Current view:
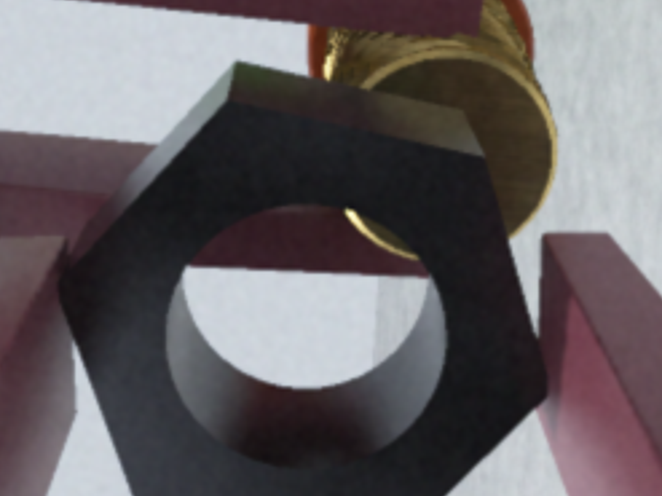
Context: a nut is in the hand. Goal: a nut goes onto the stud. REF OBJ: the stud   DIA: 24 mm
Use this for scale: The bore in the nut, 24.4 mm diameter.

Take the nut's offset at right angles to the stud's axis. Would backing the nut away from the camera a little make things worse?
Yes
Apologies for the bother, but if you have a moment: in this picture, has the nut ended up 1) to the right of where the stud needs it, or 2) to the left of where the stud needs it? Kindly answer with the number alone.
2
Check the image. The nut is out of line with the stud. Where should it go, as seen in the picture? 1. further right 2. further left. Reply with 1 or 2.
1
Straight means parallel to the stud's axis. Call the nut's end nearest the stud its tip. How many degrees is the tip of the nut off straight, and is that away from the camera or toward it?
7°, away from the camera
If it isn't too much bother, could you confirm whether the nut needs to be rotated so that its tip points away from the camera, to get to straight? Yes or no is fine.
No
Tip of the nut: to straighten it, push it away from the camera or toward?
Toward
